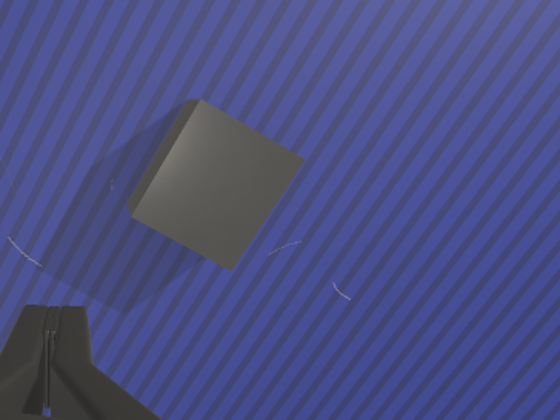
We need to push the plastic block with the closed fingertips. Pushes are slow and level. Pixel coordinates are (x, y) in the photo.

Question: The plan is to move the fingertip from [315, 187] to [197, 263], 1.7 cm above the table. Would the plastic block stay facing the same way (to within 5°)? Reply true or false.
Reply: false
